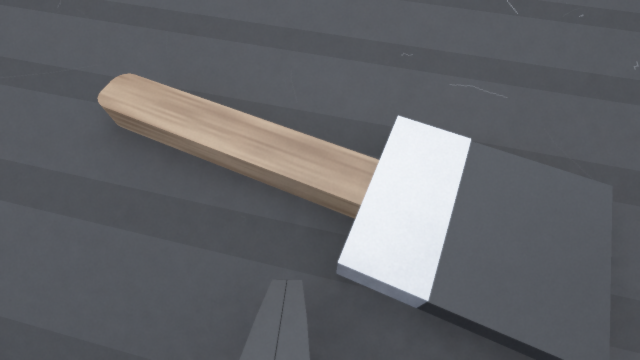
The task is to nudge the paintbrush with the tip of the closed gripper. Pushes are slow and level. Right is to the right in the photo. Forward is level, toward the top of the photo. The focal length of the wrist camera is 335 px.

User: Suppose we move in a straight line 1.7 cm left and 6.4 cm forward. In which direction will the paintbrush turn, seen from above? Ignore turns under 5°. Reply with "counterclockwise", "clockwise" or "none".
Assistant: clockwise

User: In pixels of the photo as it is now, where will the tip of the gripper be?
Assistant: (249, 115)
